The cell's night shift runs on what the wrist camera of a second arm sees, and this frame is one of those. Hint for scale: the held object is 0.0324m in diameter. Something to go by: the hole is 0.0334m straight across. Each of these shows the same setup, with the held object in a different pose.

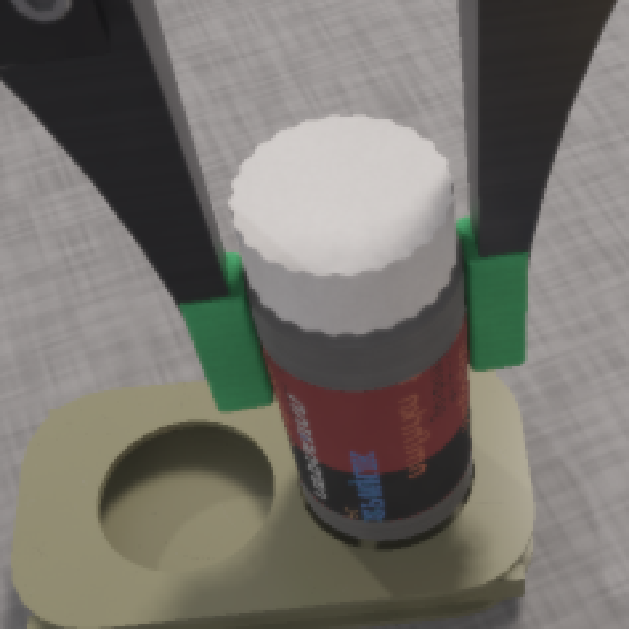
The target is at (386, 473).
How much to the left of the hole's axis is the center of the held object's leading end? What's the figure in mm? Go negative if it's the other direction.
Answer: -0.2
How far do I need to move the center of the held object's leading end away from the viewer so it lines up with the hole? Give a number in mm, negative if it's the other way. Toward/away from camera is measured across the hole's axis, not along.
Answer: -0.3
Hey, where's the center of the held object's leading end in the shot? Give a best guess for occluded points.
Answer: (387, 471)
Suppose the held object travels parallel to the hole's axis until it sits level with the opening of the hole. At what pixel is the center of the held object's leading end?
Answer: (387, 471)

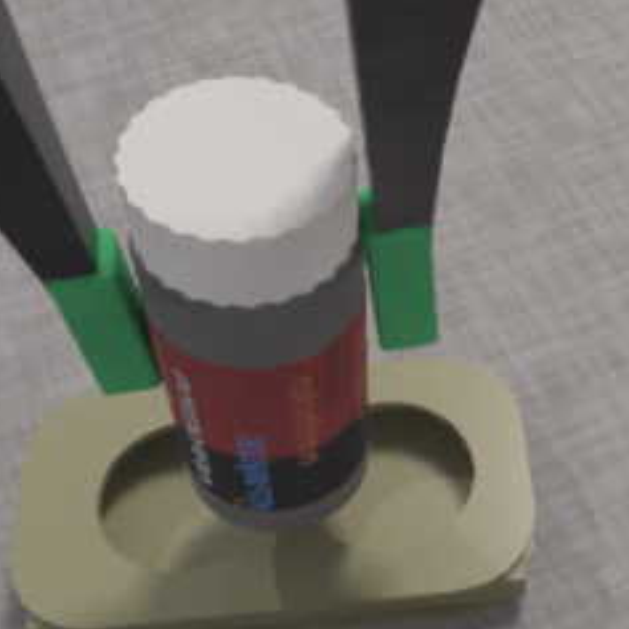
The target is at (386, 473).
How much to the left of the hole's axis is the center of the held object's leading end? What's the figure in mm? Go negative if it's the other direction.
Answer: 18.7
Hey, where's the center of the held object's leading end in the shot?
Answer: (279, 460)
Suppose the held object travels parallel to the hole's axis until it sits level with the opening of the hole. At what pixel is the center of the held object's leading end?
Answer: (287, 487)

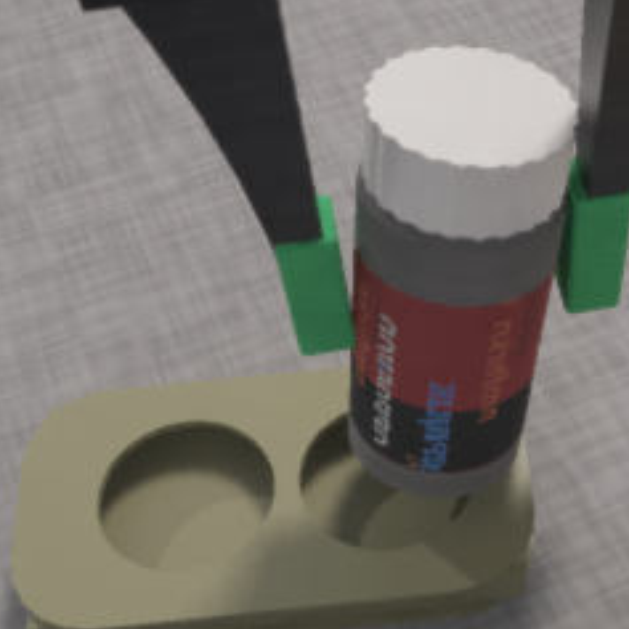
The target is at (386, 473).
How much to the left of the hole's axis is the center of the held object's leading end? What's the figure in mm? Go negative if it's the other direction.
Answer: -9.8
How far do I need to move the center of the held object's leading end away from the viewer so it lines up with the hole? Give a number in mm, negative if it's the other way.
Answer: -4.5
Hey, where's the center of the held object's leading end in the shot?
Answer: (434, 438)
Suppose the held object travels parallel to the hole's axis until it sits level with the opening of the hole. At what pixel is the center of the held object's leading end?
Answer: (435, 447)

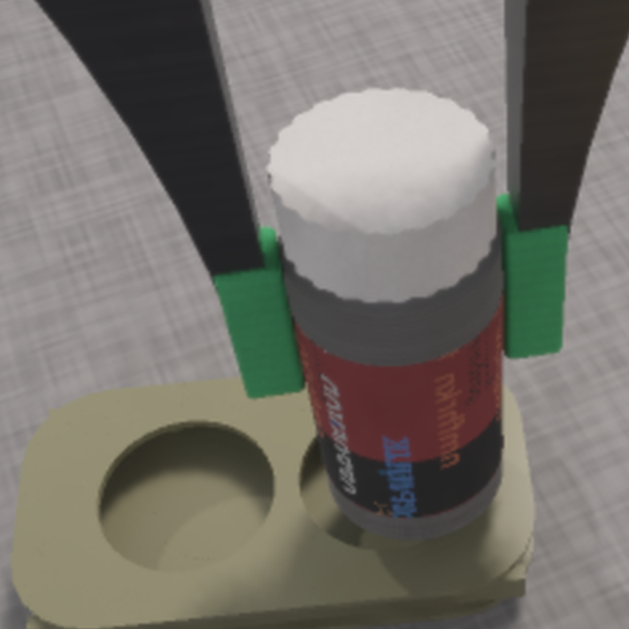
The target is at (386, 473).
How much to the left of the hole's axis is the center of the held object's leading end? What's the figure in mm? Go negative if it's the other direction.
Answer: -5.4
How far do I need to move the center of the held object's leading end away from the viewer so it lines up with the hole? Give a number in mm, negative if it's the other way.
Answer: 3.7
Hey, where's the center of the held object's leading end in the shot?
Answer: (416, 473)
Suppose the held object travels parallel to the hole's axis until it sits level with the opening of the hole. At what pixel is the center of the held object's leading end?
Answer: (417, 485)

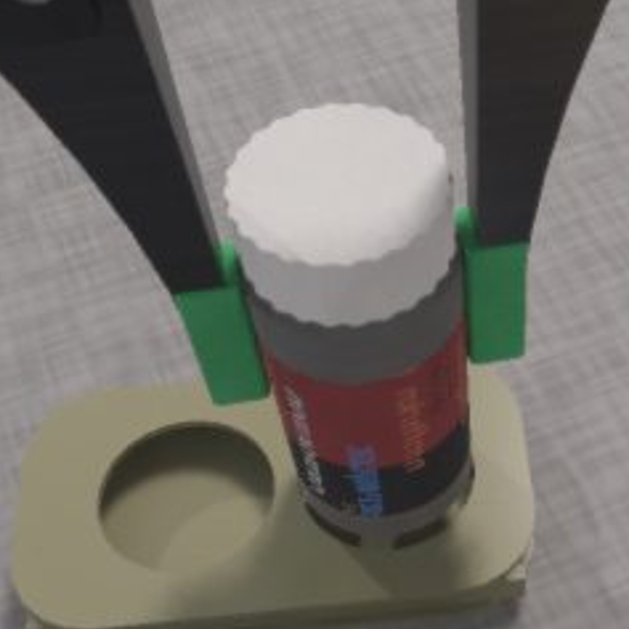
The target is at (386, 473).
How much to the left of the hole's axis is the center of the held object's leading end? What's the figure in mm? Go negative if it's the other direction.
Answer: 0.0
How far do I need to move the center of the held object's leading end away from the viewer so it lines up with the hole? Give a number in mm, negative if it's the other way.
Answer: 0.0
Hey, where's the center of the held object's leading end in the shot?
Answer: (385, 466)
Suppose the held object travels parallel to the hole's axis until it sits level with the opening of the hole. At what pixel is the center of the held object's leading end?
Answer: (386, 473)

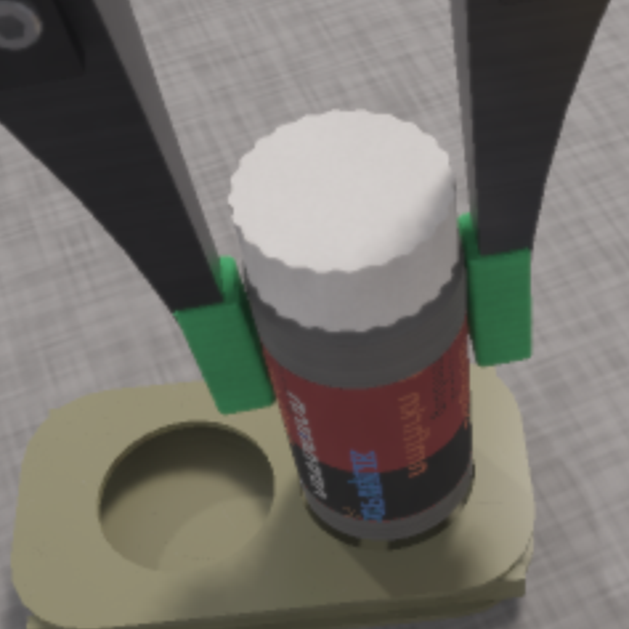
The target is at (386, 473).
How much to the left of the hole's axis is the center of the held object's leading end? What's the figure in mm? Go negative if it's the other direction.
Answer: -0.2
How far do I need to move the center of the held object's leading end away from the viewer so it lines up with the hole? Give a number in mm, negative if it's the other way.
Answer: 0.4
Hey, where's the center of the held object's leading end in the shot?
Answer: (387, 470)
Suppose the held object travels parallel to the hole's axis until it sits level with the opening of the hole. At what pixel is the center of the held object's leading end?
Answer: (388, 474)

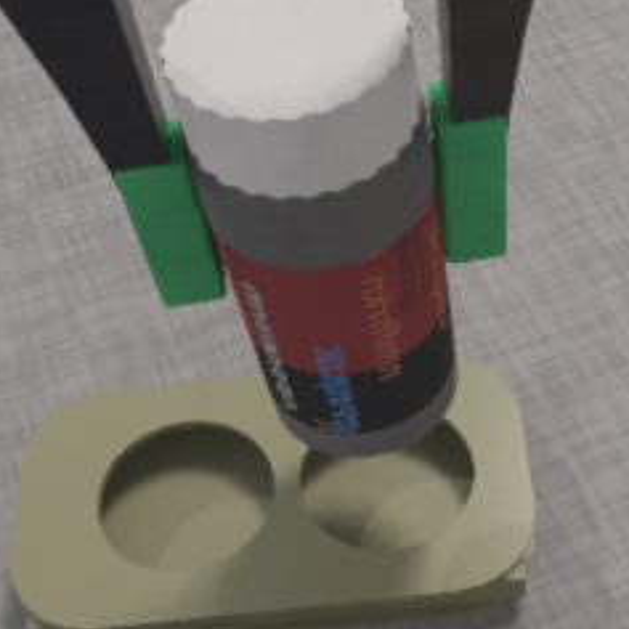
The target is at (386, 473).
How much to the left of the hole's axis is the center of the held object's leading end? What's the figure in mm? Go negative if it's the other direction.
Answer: 1.0
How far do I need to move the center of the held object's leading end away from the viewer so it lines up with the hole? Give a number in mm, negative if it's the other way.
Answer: -4.0
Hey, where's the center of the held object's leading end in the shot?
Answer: (366, 387)
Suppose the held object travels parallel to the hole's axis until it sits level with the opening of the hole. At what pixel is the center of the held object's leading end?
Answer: (378, 456)

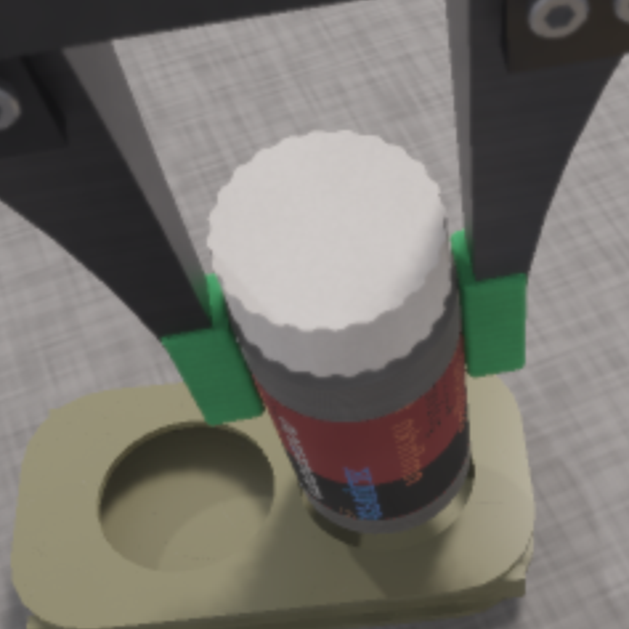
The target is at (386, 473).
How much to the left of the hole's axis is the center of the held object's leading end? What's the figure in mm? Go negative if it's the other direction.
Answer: 0.0
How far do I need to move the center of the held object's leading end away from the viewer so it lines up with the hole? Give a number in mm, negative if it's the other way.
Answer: 0.0
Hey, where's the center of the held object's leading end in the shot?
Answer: (383, 456)
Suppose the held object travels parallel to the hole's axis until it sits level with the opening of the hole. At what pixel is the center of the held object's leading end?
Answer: (386, 473)
